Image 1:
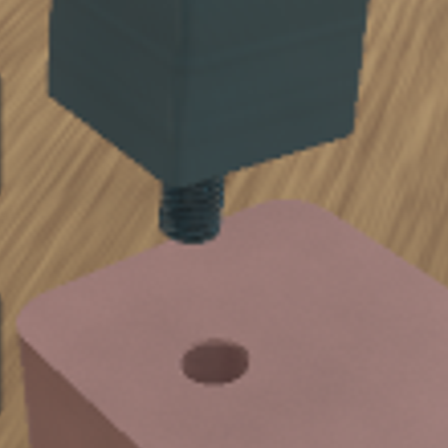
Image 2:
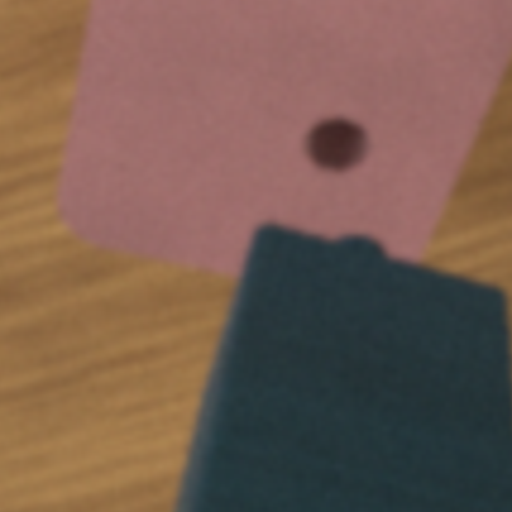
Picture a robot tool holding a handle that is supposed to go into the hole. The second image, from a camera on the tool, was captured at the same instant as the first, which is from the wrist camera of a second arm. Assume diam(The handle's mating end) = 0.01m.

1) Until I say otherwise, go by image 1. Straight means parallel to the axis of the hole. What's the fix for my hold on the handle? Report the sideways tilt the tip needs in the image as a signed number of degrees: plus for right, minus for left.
5.1°
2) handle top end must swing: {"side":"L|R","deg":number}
{"side":"L","deg":5.1}
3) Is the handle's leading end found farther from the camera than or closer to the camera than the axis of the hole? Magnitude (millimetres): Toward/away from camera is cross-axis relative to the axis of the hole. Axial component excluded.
0.9 mm closer
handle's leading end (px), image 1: [189, 228]
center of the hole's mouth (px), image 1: [214, 361]
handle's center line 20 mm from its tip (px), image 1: [198, 113]
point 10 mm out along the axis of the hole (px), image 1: [213, 312]
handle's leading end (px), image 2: [357, 258]
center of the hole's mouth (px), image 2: [338, 147]
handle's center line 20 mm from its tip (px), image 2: [348, 349]
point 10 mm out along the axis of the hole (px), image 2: [338, 181]
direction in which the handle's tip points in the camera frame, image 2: [0.05, -0.49, 0.87]
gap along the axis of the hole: 26.7 mm
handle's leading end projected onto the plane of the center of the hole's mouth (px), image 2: [355, 157]
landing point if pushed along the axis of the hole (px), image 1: [192, 364]
